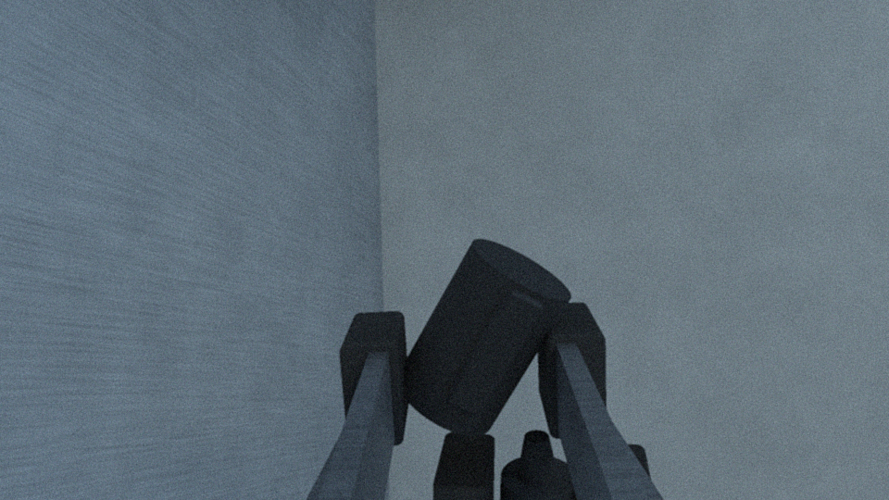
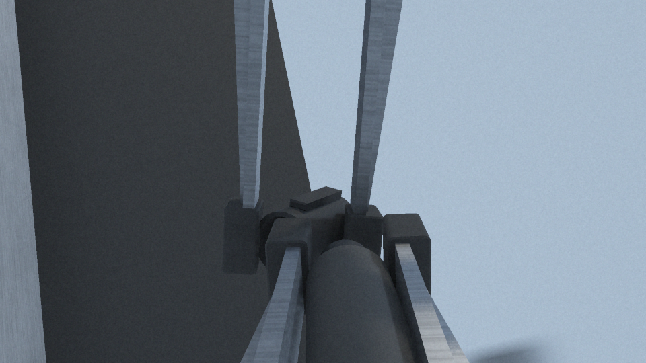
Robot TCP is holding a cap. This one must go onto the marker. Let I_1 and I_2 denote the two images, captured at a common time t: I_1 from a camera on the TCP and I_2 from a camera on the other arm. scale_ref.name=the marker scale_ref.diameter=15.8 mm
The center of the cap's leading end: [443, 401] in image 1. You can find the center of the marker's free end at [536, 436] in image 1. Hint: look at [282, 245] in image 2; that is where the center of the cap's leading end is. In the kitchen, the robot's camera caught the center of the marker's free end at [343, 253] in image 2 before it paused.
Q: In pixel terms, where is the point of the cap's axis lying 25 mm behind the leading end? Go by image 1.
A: [508, 291]
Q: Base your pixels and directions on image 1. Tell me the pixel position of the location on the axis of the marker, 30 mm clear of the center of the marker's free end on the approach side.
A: [533, 286]
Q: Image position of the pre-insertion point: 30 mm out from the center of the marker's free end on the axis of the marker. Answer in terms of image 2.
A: [337, 221]
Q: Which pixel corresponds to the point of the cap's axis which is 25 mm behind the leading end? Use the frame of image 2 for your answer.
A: [324, 225]
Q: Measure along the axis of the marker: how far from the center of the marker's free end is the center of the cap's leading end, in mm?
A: 7.5 mm
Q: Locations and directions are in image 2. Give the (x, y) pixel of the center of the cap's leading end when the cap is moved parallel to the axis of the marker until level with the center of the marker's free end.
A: [281, 254]
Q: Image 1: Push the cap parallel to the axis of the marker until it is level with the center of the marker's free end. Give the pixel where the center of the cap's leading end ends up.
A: [445, 436]
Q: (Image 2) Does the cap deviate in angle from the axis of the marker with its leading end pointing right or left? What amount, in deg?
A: left, 30.9°
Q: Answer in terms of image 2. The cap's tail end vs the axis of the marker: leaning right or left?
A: right
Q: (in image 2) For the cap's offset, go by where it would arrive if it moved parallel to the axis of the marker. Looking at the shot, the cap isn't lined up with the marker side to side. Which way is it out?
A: Left
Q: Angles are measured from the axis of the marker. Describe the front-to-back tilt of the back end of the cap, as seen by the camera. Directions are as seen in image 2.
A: Leaning away from the camera
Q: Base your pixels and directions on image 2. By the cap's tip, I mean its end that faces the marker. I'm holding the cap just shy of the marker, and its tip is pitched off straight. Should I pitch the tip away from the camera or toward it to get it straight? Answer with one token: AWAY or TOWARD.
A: AWAY
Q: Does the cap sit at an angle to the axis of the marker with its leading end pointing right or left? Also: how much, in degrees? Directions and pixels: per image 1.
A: left, 31.0°
